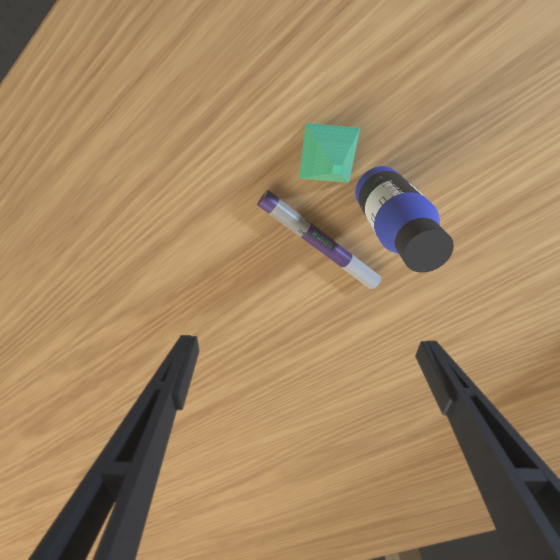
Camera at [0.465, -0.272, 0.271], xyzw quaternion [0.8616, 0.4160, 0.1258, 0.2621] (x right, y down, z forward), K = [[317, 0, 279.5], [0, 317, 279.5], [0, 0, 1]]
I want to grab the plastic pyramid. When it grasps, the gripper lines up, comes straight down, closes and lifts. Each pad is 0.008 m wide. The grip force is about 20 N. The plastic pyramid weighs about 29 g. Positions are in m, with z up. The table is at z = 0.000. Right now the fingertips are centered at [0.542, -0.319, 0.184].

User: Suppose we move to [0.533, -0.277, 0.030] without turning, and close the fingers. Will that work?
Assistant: Yes

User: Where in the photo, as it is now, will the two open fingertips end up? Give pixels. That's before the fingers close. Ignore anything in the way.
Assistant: [275, 157] and [390, 161]

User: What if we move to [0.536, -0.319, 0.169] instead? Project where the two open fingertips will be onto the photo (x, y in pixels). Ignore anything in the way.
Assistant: [196, 309] and [398, 314]

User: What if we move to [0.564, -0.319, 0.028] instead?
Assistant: [259, 220] and [360, 223]
